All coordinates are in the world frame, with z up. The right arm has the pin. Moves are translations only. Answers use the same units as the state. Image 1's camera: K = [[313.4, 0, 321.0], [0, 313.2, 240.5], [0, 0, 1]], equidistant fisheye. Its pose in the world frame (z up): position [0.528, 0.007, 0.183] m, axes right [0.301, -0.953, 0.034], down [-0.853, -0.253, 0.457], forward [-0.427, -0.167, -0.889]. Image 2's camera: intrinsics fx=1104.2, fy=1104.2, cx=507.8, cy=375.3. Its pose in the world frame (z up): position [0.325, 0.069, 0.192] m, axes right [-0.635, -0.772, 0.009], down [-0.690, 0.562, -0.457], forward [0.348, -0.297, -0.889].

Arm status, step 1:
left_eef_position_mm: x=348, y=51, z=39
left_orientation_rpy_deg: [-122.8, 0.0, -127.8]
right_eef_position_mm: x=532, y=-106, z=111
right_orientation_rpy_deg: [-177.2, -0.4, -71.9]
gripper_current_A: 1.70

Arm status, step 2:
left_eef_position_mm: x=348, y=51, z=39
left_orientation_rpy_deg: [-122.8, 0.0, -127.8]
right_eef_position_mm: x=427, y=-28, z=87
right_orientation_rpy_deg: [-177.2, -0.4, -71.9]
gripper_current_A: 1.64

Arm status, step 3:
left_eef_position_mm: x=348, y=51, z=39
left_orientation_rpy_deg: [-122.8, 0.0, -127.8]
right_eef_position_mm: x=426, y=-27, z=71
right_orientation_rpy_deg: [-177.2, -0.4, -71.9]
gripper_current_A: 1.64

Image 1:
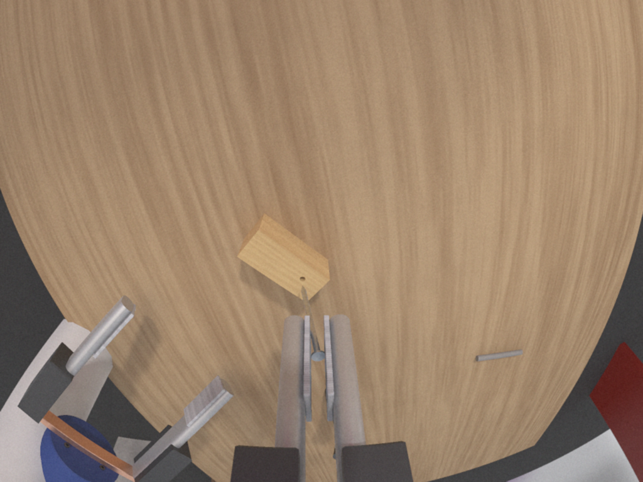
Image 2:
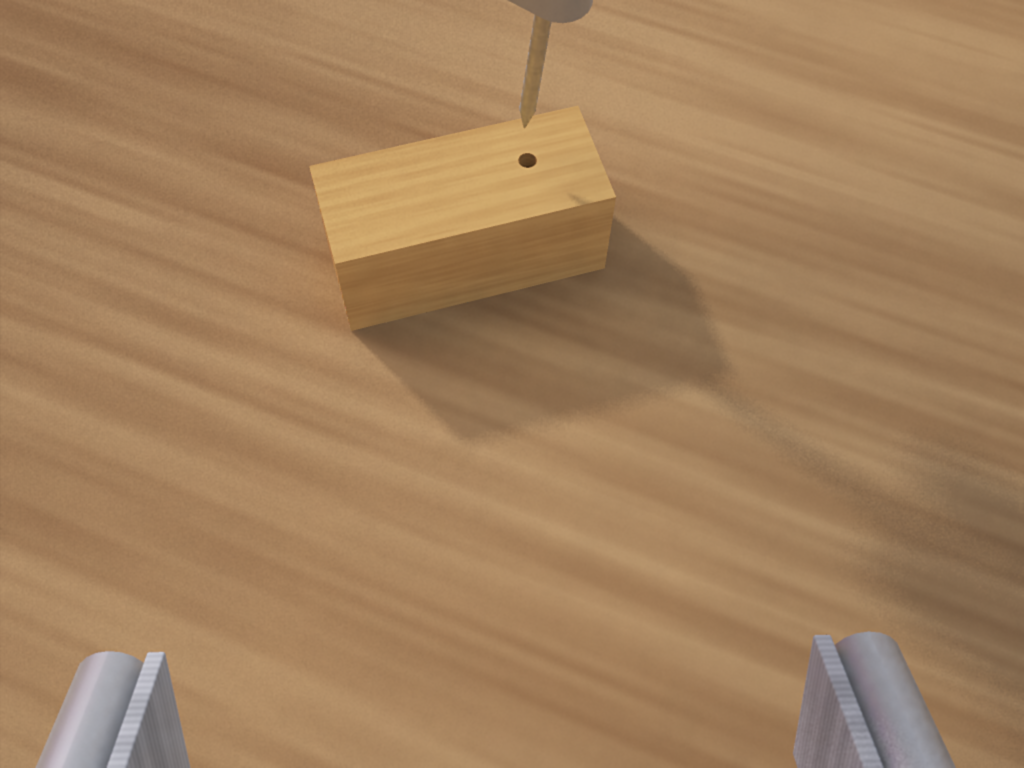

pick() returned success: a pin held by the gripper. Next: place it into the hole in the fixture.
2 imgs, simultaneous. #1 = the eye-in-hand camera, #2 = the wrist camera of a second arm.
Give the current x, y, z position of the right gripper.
x=426, y=-27, z=71
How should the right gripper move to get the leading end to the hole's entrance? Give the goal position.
x=425, y=-27, z=62
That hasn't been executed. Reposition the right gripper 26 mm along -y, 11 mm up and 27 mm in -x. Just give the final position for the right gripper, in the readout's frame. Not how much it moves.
x=399, y=-53, z=82
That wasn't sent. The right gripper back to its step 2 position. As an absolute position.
x=427, y=-28, z=87
